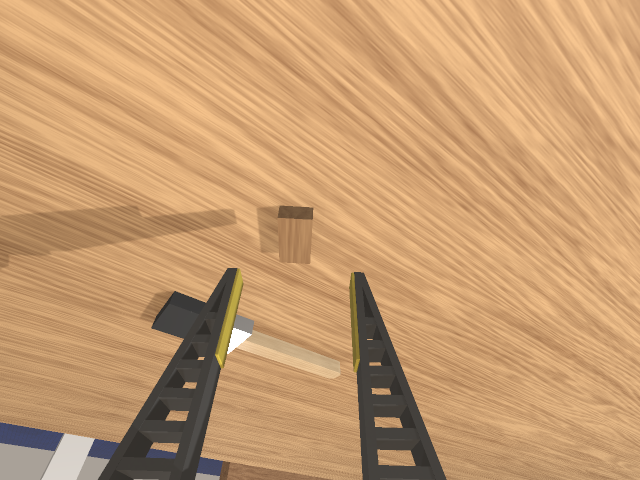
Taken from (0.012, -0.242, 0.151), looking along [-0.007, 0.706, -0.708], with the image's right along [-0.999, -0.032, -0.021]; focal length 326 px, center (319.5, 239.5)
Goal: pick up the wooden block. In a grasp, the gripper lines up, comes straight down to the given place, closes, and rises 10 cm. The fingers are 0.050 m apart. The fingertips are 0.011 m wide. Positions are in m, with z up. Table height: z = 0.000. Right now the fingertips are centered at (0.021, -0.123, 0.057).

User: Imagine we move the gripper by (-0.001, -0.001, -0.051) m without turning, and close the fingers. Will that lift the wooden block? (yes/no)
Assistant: no

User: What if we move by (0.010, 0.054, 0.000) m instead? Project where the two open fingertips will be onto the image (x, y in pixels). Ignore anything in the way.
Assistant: (238, 334) and (324, 337)

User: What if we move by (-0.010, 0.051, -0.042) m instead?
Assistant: (280, 275) and (355, 278)
